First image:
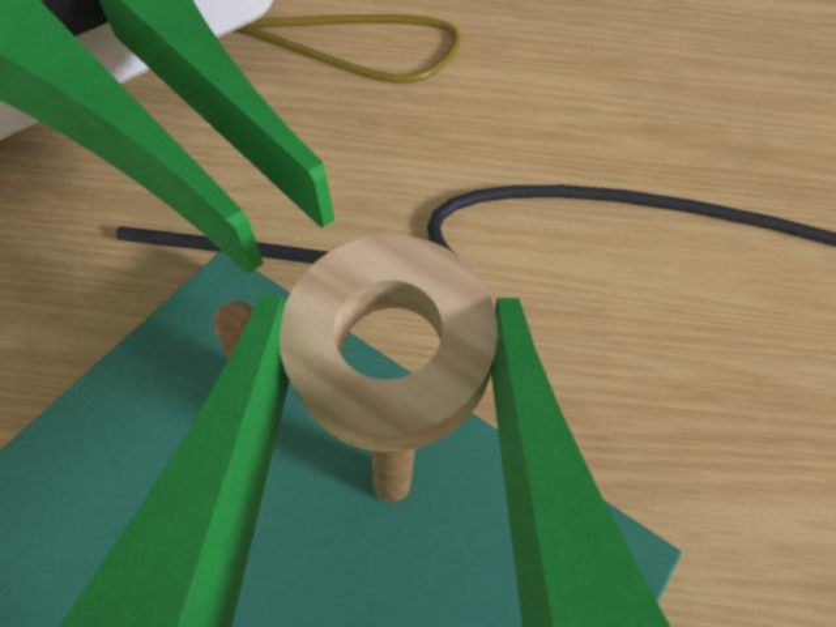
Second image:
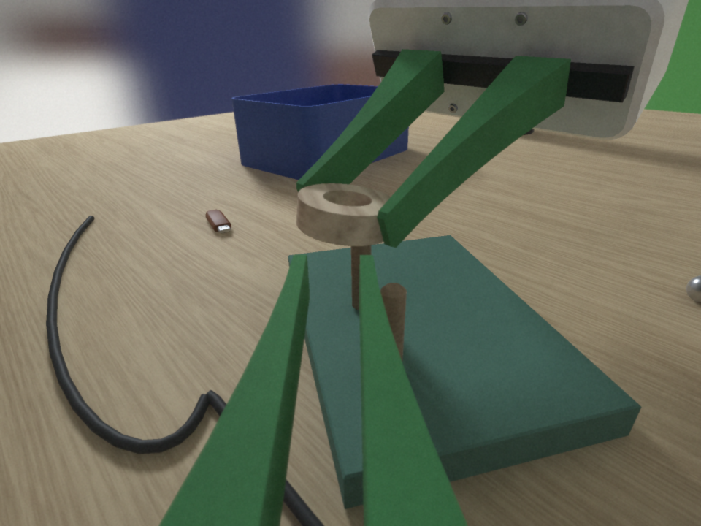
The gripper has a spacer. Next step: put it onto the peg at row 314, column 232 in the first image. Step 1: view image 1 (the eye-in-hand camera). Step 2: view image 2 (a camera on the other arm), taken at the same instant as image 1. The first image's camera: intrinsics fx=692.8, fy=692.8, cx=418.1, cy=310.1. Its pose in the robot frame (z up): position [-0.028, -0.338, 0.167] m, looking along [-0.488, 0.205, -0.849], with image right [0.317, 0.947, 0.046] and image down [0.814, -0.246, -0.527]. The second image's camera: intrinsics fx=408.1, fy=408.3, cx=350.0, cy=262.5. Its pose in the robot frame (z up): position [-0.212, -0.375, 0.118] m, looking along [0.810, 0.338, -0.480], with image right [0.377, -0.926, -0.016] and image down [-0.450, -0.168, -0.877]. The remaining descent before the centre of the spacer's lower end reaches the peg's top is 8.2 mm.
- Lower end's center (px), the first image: x=392, y=353
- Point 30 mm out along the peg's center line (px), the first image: x=198, y=216
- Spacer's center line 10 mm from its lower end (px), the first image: x=388, y=330
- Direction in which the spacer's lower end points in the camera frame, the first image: [0.02, 0.43, 0.90]
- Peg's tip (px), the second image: x=393, y=286
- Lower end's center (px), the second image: x=344, y=226
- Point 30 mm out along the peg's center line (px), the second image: x=397, y=196
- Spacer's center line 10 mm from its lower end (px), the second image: x=347, y=200
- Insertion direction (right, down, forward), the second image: [0.02, 0.88, 0.48]
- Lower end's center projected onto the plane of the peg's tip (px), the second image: x=345, y=246
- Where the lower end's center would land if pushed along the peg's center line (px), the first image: x=391, y=373
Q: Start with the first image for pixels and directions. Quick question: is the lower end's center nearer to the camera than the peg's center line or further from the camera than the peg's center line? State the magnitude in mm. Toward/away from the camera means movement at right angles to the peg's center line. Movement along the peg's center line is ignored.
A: Nearer, 19 mm
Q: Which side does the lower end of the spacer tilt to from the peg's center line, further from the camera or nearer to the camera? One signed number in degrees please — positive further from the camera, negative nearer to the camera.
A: 5
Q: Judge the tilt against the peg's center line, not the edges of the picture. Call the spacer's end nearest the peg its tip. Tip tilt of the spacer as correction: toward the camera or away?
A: As correction, the tip should be tilted 5° toward the camera.
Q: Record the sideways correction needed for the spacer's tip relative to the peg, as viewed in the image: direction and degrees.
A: Left, 5°
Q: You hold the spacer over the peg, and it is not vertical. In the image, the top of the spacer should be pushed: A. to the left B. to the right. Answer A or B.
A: B
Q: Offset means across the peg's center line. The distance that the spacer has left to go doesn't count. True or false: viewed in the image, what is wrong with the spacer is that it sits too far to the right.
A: True
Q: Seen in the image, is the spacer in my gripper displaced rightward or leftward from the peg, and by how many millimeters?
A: Rightward, 28 mm
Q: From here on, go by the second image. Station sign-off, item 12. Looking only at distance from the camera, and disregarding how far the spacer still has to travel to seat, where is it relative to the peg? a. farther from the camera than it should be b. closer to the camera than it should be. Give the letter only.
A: a
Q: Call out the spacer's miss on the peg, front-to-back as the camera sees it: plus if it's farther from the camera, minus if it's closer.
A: +29 mm
